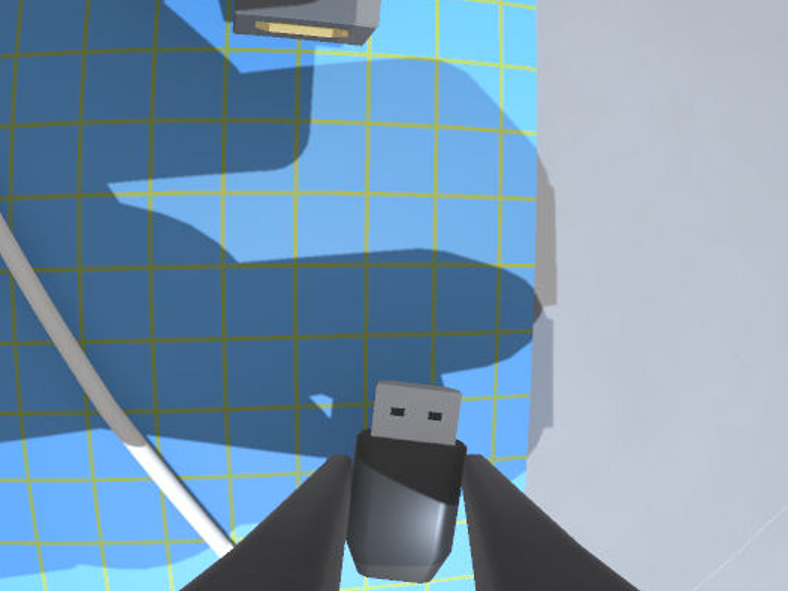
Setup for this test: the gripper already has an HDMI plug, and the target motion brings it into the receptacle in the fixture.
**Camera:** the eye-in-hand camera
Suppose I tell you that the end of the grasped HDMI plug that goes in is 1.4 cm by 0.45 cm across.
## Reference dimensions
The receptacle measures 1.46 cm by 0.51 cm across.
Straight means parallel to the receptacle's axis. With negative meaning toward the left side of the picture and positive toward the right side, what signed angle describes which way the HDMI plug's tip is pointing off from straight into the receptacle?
+2.9°

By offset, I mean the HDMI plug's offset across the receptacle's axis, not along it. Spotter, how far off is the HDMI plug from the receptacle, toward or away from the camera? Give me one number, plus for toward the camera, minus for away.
-8.0 mm

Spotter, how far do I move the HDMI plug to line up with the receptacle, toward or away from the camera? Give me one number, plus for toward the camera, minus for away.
+8.0 mm

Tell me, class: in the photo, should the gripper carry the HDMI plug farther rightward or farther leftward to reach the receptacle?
It should carry it farther leftward.

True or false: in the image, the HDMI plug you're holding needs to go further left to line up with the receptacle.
True

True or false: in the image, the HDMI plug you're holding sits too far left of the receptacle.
False
